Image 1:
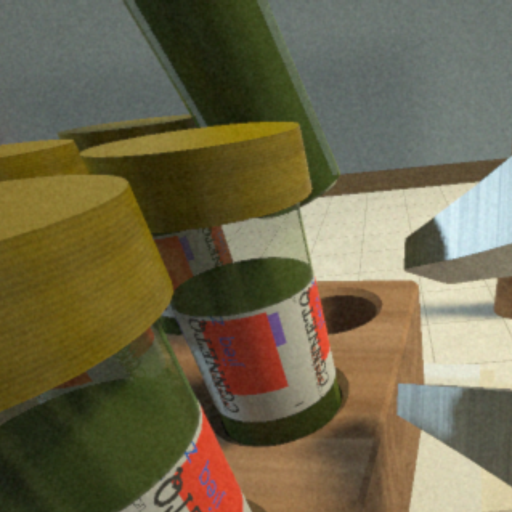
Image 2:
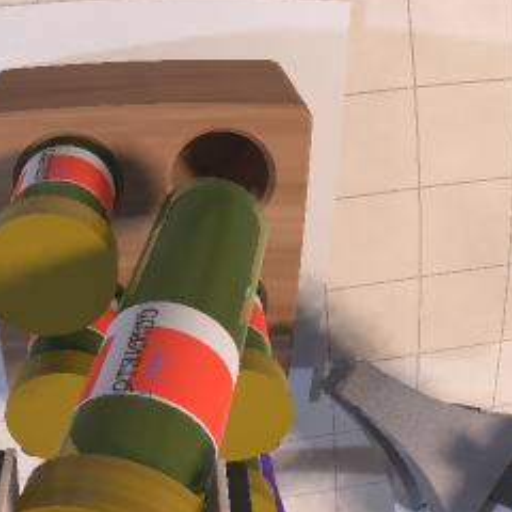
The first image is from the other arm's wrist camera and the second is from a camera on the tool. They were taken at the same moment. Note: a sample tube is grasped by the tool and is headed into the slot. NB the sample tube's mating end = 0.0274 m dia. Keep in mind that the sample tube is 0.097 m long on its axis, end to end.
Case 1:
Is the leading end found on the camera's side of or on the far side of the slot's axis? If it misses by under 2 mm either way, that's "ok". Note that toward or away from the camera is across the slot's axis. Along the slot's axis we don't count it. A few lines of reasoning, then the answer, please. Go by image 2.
Image 2: leading end at (214, 222), slot at (221, 178)
Image 1: leading end at (296, 196), slot at (331, 309)
Let g be the gap along the axis, d the offset away from image 2's camera, and s the offset to the right in image 2
s ≈ -4.0 mm
In image 2 it looks 10.3 mm out along the axis: 0.41 g + 0.91 d + 0.02 s = 10.3
In image 1 it looks 31.9 mm out along the axis: 0.9 g - 0.43 d - 0.07 s = 31.9
Solving: g = 33.4 mm, d = -3.6 mm
Answer: camera's side

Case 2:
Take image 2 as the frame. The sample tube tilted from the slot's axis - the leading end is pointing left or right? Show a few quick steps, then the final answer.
Leading end at (214, 222)
50 mm back along its center line: (169, 361)
If it were straight, that would be at (233, 341)
The difference has a component of 68.3 px left
At about 5.11 px/mm, that's 68.3 / 5.11 = 13.4 mm
Its tail end leans asin(13.4 / 50) = 16° that way, so its leading end points right
Answer: right

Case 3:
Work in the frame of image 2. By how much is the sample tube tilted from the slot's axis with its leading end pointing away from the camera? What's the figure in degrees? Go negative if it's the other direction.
-5
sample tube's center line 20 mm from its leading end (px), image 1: (256, 117)
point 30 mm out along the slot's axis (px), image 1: (312, 211)
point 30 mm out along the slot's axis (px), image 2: (231, 225)
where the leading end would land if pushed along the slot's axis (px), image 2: (205, 170)
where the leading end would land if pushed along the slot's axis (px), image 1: (320, 305)

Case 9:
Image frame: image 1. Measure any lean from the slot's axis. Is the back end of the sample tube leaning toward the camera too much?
Yes

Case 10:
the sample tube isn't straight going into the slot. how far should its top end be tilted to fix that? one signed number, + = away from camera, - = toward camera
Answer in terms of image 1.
+2°
